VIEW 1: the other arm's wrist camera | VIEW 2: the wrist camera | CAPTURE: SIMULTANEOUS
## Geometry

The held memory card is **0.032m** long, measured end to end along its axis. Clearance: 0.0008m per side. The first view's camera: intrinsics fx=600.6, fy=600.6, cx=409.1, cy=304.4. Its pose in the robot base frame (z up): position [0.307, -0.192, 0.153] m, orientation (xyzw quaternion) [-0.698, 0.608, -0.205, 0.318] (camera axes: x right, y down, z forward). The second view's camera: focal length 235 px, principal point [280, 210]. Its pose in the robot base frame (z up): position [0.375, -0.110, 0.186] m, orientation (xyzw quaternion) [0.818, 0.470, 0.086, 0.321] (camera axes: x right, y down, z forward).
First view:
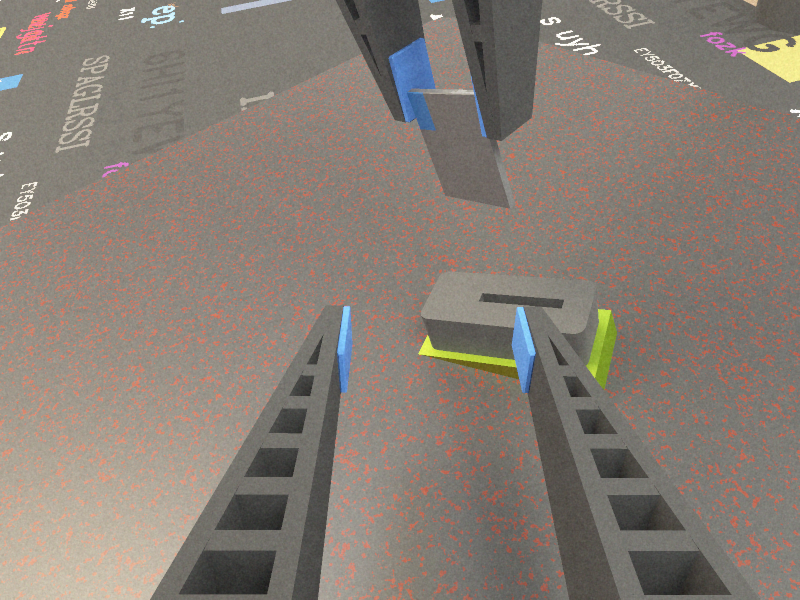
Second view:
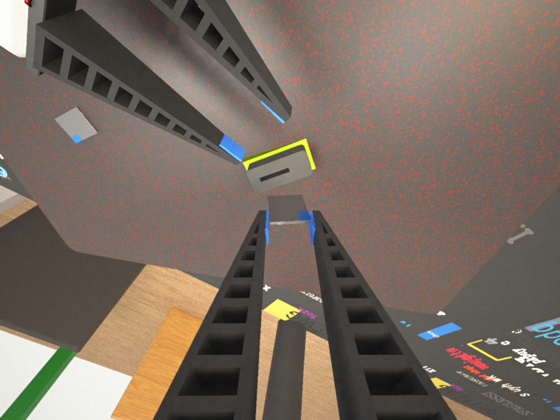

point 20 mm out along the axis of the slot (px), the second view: [273, 186]
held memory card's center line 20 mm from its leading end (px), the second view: [288, 211]
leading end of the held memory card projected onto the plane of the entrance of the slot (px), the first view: [498, 293]
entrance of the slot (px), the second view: [274, 174]
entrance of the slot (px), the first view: [520, 300]
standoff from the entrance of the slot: 34.9 mm
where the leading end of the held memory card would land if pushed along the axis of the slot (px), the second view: [283, 174]
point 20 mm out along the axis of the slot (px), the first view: [510, 249]
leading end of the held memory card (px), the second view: [284, 196]
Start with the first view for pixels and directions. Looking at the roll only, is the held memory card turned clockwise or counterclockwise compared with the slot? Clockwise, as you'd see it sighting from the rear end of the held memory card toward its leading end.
clockwise
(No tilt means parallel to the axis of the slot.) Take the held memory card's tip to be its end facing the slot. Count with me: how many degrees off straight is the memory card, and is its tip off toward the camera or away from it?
2 degrees, toward the camera.
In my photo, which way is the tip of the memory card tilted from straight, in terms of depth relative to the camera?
Toward the camera
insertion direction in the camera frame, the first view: [0.26, 0.72, 0.65]
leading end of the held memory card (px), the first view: [478, 200]
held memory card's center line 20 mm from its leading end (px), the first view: [456, 135]
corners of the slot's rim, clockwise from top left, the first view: [482, 293], [564, 299], [561, 308], [478, 301]
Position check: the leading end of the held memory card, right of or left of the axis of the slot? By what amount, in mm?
6.0 mm left
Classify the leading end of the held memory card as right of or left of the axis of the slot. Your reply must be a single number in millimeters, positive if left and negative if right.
+6.0
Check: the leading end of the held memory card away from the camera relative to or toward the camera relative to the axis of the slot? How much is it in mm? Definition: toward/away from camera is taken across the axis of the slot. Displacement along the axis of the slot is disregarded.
5.1 mm away
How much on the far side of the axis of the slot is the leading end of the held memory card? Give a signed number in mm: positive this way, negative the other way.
+5.1
